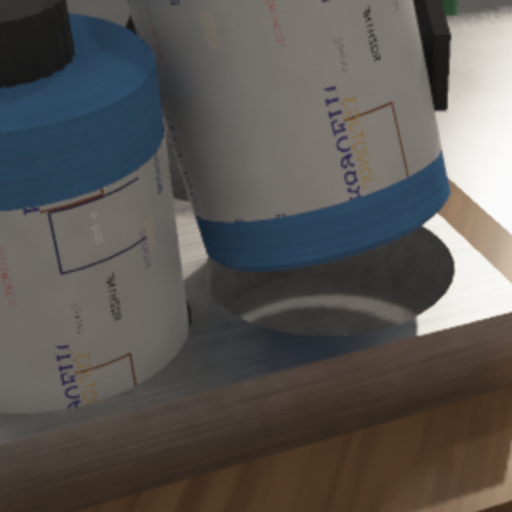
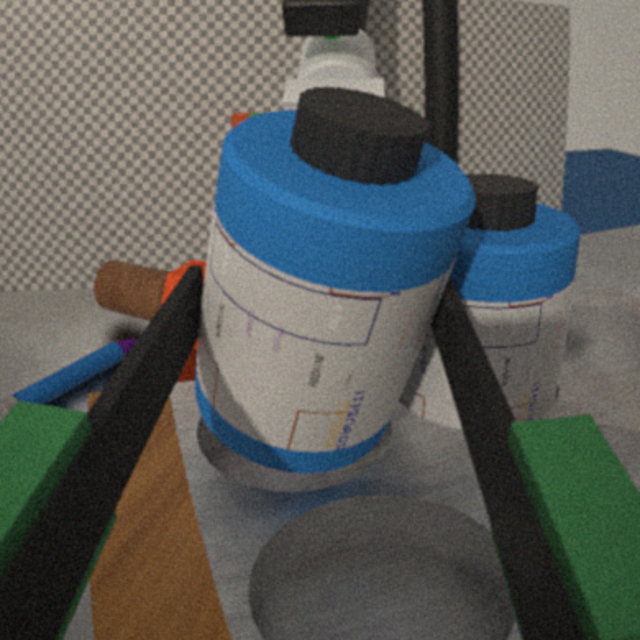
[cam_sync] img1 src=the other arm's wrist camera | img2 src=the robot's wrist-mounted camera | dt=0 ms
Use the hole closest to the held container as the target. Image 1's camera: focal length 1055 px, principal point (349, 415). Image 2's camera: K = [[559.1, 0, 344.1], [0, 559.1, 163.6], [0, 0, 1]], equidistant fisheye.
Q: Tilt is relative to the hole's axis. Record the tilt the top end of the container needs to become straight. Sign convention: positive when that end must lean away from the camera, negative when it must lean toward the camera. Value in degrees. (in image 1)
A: -12.4°
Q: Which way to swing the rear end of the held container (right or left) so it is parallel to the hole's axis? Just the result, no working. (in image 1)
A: right
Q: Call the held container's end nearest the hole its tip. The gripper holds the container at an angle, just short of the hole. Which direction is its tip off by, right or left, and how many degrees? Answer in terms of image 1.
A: Right, 12.7 degrees
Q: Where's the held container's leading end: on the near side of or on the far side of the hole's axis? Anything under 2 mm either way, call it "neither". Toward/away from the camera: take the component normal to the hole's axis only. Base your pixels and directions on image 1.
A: neither
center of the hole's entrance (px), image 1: (329, 264)
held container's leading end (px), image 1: (328, 224)
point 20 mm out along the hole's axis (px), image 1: (328, 195)
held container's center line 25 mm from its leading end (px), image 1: (303, 127)
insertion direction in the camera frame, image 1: [0.01, 0.78, 0.63]
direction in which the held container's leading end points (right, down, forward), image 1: [0.23, 0.87, 0.44]
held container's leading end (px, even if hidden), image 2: (292, 397)
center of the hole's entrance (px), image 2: (293, 425)
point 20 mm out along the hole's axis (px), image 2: (291, 376)
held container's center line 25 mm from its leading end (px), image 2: (306, 342)
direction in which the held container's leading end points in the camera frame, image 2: [-0.22, 0.90, 0.39]
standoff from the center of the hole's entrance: 11.7 mm
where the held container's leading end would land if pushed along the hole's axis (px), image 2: (293, 425)
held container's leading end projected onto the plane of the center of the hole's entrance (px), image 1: (329, 265)
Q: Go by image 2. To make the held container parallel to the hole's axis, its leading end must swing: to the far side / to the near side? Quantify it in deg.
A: near side, 13.7°
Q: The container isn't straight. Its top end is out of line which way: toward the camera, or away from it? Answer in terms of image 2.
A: toward
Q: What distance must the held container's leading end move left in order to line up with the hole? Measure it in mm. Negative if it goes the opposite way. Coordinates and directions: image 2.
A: 0.0
